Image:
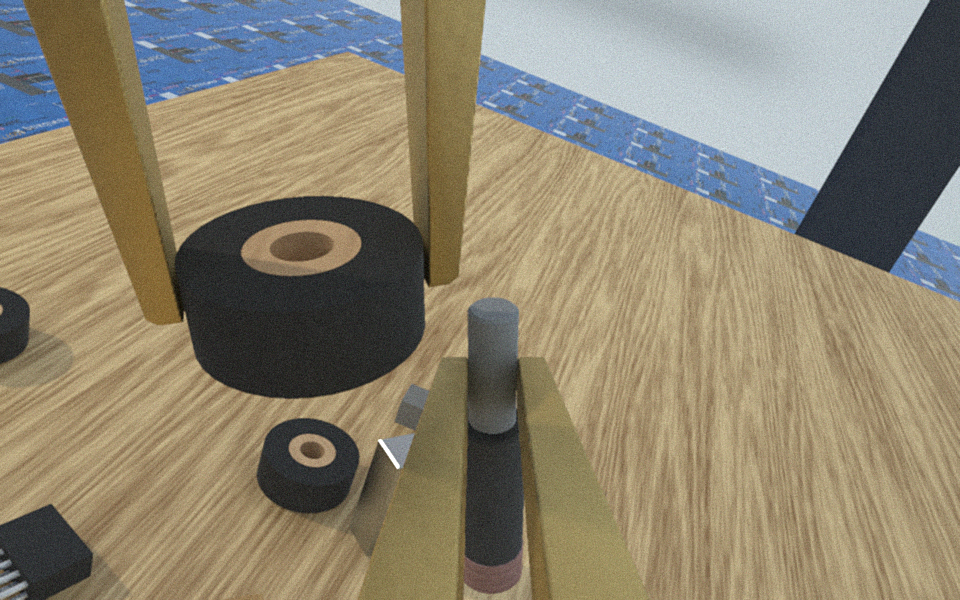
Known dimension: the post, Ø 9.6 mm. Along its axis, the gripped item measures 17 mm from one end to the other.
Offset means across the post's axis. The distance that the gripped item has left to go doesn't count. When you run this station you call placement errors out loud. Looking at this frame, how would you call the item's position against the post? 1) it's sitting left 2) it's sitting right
1
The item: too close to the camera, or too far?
Too close
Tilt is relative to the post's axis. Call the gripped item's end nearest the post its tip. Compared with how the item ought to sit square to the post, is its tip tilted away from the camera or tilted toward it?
Away from the camera
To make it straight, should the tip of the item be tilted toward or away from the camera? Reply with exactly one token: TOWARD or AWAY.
TOWARD
